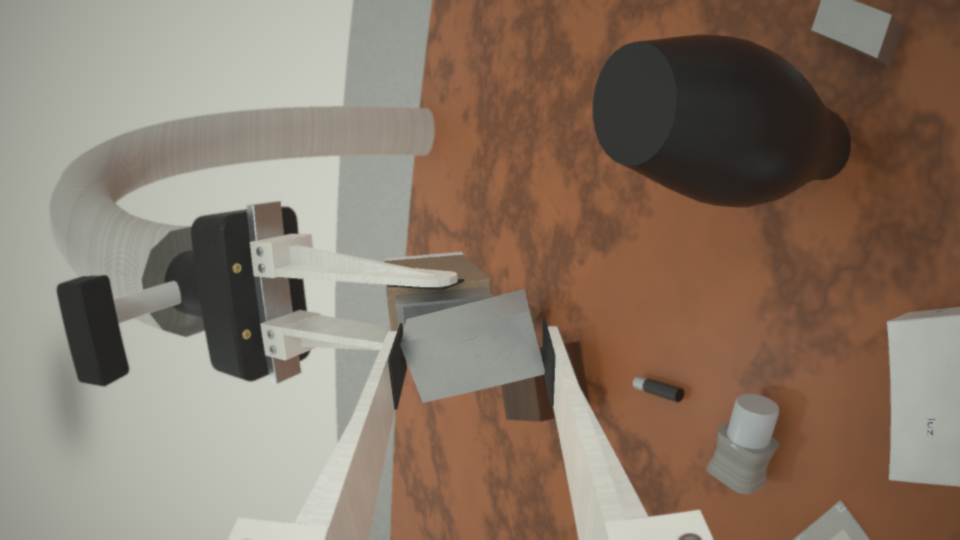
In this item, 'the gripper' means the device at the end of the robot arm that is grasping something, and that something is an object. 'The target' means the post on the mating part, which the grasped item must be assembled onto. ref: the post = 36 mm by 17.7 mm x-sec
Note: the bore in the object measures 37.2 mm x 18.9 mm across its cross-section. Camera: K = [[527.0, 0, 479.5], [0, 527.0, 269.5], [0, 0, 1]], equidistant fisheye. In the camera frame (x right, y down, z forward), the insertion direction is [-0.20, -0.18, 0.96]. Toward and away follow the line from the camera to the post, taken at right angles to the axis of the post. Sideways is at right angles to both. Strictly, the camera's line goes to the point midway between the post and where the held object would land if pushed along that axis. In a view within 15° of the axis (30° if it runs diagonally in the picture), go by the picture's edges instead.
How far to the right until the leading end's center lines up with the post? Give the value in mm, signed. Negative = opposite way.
-6.5

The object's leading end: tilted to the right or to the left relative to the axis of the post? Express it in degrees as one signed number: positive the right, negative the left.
14.2

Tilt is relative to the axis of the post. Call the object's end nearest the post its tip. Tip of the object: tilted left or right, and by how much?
Right by 14.2°

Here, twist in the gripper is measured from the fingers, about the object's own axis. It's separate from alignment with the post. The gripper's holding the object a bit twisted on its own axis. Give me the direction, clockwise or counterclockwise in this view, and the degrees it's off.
Counterclockwise, 13.7°

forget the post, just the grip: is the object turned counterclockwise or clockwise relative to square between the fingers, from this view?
counterclockwise

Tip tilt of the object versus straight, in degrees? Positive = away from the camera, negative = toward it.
-3.2°

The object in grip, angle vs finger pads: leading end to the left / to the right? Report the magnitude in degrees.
0.0°

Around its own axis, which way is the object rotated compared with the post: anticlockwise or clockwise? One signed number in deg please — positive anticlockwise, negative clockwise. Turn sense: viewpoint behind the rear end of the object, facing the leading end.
13.7

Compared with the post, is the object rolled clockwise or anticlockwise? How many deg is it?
anticlockwise, 13.7°

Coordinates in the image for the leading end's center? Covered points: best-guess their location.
(474, 333)

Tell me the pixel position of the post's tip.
(447, 323)

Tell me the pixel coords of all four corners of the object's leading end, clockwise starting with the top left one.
(406, 318), (524, 288), (539, 347), (427, 374)

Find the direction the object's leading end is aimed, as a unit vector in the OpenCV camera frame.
[0.00, -0.34, 0.94]

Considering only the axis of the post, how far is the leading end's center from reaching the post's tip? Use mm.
16.7 mm

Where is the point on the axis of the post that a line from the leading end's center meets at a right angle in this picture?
(453, 336)

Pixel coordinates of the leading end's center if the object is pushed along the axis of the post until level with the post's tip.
(465, 320)
